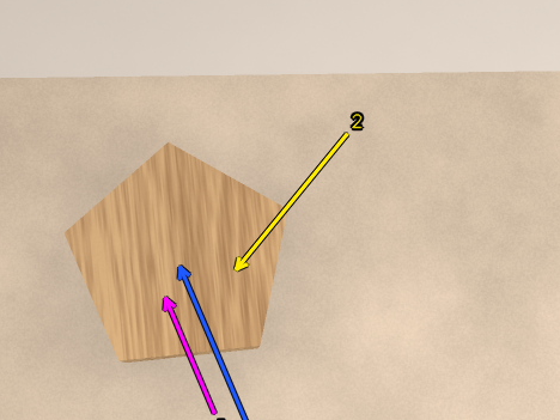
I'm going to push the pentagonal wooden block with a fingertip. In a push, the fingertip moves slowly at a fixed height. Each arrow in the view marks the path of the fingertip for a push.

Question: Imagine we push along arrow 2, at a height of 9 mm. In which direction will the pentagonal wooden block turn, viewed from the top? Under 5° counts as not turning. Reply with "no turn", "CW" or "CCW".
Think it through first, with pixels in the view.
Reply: The push goes from (346, 134) to (236, 268).
In the view, it goes mostly down.
The center of mass is at (181, 261).
The push's line passes right of the center of mass.
Pushing down, right of the center of mass, turns it clockwise.
Answer: CW
